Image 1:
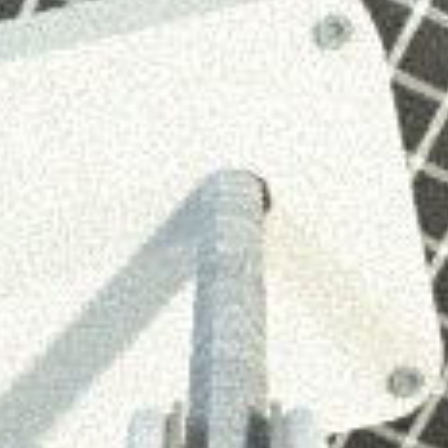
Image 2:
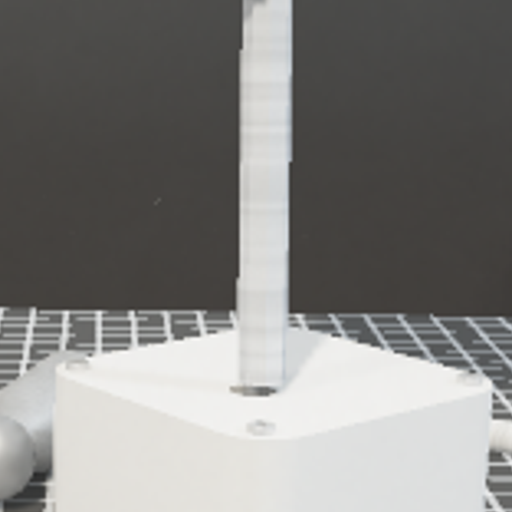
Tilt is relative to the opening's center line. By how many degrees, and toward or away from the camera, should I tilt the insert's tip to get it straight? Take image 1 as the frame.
4.9 degrees, away from the camera.
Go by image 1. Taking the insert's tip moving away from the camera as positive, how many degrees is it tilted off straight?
-4.9°
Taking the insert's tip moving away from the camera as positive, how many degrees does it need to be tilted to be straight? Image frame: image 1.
4.9°
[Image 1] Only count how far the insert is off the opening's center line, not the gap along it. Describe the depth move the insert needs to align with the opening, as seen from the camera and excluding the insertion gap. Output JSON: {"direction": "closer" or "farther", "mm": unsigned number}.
{"direction": "farther", "mm": 1.0}
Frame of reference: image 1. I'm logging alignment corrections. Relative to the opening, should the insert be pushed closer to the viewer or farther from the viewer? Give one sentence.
It should be pushed farther from the viewer.
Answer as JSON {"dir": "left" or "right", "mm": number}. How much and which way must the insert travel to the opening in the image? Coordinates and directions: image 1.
{"dir": "right", "mm": 0.9}
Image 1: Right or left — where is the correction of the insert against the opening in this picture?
Right
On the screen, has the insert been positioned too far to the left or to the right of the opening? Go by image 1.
It has been positioned too far to the left.
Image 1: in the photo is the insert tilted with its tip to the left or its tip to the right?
right
